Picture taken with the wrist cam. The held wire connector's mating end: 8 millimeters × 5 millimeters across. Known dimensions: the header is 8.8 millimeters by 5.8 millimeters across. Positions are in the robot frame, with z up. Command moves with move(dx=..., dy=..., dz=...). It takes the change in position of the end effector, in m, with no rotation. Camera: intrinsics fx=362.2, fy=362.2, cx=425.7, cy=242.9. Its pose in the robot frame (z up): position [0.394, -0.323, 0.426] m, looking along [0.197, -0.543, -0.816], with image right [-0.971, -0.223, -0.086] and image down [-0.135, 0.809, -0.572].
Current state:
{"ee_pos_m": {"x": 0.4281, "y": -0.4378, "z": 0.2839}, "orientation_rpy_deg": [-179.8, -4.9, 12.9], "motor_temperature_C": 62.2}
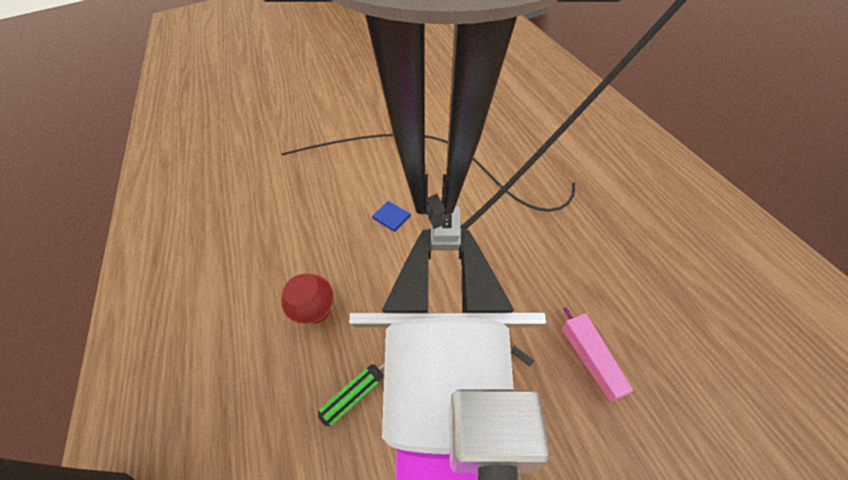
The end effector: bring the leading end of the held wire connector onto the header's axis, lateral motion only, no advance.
move(dx=-0.0064, dy=-0.0024, dz=-0.0003)

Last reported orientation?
[-179.8, -4.9, 12.9]
